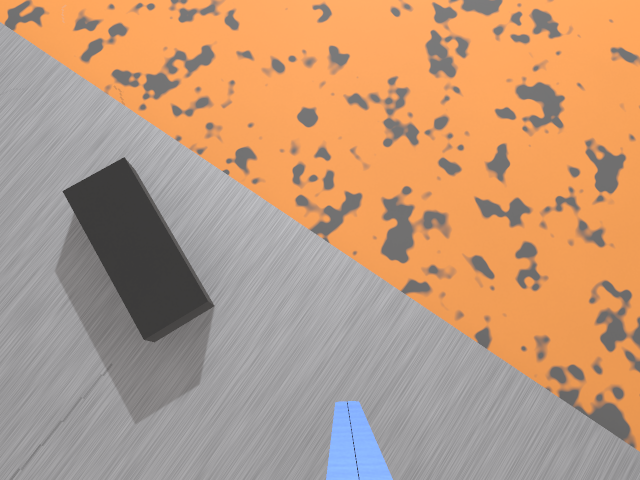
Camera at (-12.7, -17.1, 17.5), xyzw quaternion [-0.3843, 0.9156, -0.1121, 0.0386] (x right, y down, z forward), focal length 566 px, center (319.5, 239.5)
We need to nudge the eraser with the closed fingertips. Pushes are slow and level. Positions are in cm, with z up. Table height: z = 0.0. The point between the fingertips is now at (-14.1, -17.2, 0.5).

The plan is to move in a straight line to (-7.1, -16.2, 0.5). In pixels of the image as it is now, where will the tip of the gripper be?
(159, 264)

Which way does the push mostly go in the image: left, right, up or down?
left

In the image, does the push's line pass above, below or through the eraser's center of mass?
Through it

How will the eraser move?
It slides along with almost no turn.
